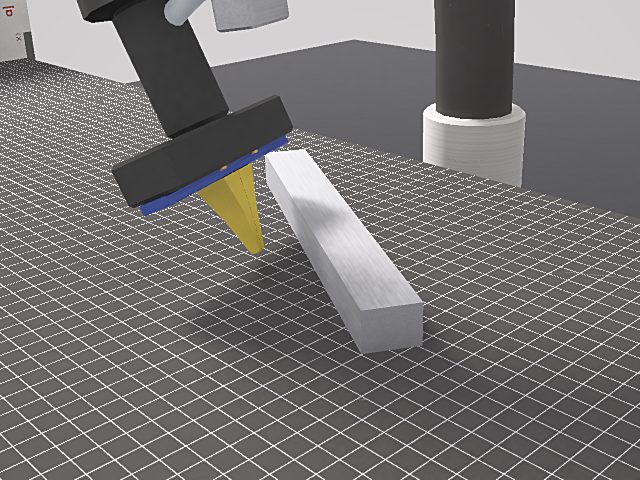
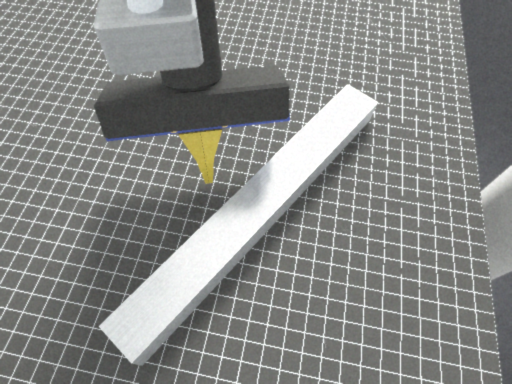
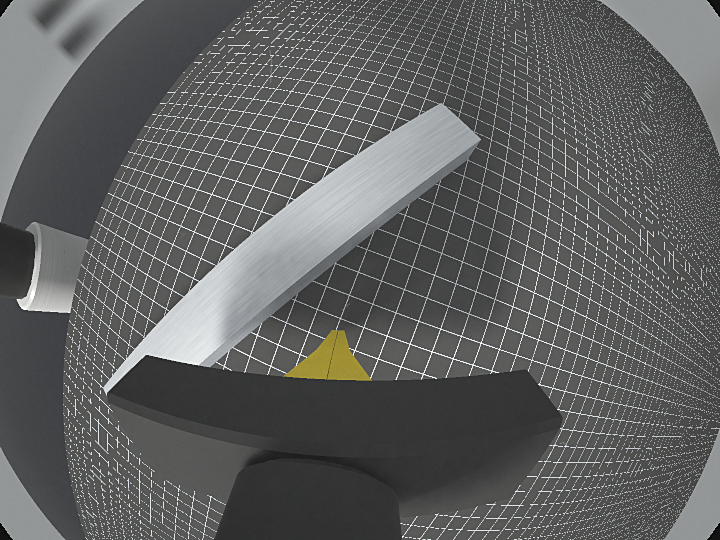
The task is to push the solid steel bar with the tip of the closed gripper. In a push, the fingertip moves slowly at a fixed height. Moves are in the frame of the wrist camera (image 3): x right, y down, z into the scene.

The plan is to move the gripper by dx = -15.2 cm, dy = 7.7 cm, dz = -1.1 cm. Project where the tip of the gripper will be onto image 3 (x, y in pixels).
(125, 425)

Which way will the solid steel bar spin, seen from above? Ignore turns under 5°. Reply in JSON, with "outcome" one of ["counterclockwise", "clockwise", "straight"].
{"outcome": "straight"}
